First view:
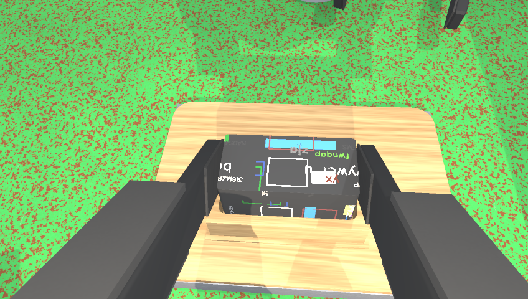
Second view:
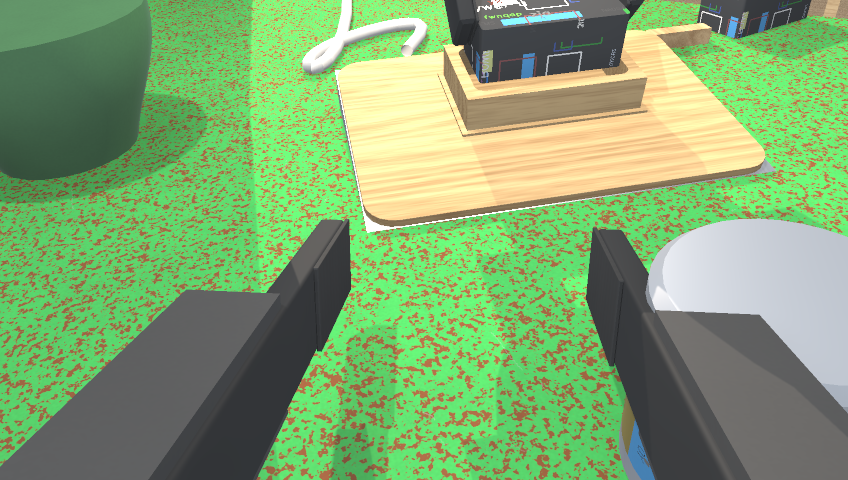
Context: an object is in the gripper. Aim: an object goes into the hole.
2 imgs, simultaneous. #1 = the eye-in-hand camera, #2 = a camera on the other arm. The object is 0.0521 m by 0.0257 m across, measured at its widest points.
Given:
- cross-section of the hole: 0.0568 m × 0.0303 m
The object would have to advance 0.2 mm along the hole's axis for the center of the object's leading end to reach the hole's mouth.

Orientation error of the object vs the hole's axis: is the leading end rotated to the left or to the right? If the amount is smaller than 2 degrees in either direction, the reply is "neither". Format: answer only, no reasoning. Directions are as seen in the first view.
neither
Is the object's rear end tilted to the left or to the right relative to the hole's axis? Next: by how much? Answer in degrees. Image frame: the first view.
0 degrees
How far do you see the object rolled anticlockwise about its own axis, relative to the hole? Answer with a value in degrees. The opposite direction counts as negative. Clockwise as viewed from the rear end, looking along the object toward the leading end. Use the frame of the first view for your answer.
0
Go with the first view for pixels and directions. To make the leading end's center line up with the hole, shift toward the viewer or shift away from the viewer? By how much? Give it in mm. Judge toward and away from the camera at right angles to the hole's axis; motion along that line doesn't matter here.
away, 2.2 mm
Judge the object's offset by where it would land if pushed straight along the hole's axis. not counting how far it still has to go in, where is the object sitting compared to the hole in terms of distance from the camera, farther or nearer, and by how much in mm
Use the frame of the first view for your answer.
nearer, 2.2 mm
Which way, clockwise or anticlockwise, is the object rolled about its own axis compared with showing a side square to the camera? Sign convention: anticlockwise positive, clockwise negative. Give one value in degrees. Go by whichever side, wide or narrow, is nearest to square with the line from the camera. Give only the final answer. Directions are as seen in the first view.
-1
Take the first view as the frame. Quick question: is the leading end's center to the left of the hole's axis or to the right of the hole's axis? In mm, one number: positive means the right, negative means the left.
0.0
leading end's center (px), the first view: (287, 189)
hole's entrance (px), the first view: (288, 184)
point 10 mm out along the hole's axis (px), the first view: (288, 172)
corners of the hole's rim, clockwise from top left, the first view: (226, 153), (353, 158), (357, 220), (217, 213)
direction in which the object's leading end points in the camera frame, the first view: [0.04, 0.58, 0.81]
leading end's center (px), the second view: (539, 57)
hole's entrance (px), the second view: (541, 60)
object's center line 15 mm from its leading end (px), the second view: (544, 18)
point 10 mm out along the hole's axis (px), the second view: (544, 35)
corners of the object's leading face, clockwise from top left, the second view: (462, 48), (593, 32), (620, 66), (479, 83)
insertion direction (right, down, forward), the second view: [0.02, 0.71, 0.70]
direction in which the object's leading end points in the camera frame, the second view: [0.02, 0.71, 0.70]
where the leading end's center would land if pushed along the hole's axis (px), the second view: (539, 57)
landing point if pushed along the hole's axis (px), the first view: (287, 189)
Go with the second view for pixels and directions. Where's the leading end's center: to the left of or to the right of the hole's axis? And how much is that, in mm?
left, 0.8 mm
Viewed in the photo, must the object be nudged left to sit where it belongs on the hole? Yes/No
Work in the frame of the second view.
No
